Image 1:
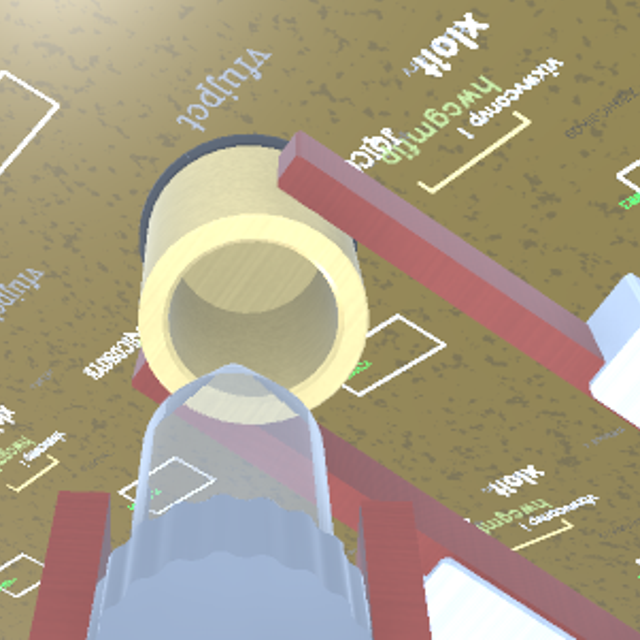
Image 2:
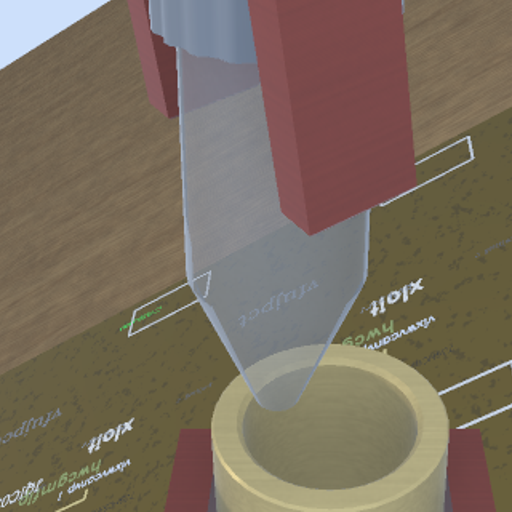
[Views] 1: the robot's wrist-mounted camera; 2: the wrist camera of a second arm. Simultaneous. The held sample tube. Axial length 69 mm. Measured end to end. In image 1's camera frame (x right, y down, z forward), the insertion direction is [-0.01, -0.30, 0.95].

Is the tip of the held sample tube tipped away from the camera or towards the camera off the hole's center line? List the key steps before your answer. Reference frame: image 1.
If it were straight, the held sample tube would be seen about 28° from end-on
It's seen about 26° from end-on
Its back end leans 28 - 26 = 2° towards the camera, so its tip points away from the camera
Answer: Away
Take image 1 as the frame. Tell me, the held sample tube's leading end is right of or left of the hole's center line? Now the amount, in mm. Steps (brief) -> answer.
Tip at (233, 382), hole at (253, 322)
Gap along the axis ≈ 5.5 mm
Pushed straight in, it lands at (233, 365)
Its miss has a component of 22.2 px left
Scale that way ≈ 6.52 px/mm
Offset = 22.2 / 6.52 = 3.4 mm
Answer: Left, 3.4 mm
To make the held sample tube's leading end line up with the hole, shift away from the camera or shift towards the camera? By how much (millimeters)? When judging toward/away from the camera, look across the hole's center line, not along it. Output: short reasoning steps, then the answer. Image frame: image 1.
Image 1: tip at (233, 382), hole at (253, 322)
Image 2: tip at (277, 396), hole at (330, 418)
Let g be the gap along the axis, d the offset away from image 1's camera, and s the offset to the right in image 1
s ≈ -3.4 mm
In image 1 it looks 8.7 mm out along the axis: 0.44 g + 0.9 d + 0.02 s = 8.7
In image 2 it looks 3.0 mm out along the axis: 0.73 g - 0.41 d - 0.55 s = 3.0
Solving: g = 5.5 mm, d = 7.0 mm
Answer: Towards, 7.0 mm
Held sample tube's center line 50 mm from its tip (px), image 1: (231, 575)
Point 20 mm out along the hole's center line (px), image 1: (257, 386)
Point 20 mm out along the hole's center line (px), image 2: (330, 310)
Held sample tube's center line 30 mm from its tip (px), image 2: (277, 217)
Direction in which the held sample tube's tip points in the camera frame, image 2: [-0.02, 0.91, 0.42]
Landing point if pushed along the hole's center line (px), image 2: (278, 425)
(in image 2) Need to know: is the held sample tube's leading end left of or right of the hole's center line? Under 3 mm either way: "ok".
Left
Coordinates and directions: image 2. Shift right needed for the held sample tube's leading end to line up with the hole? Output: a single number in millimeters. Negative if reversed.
7.7
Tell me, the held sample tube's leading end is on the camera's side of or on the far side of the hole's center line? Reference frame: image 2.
Camera's side
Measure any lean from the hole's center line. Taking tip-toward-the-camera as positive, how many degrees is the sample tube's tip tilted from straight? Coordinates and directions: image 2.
2 degrees
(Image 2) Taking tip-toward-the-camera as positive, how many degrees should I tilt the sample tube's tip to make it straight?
-2 degrees
